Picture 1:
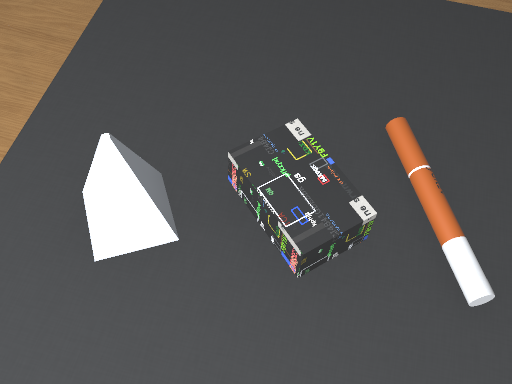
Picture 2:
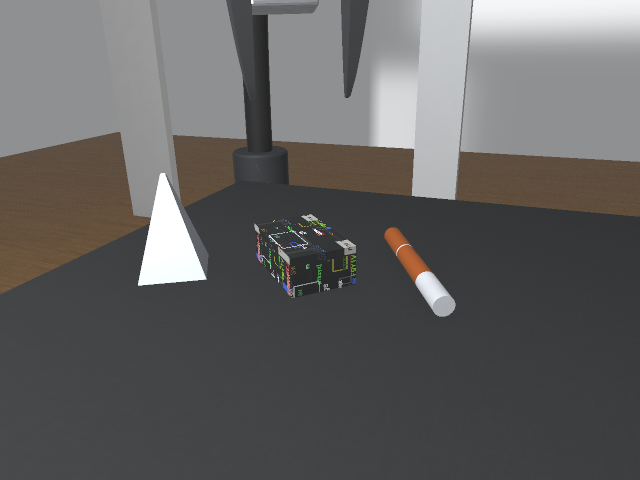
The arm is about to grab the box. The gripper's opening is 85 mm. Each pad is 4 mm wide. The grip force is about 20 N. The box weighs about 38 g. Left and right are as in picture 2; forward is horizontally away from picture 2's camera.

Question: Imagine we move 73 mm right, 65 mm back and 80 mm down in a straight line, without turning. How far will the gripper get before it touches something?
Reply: All the way
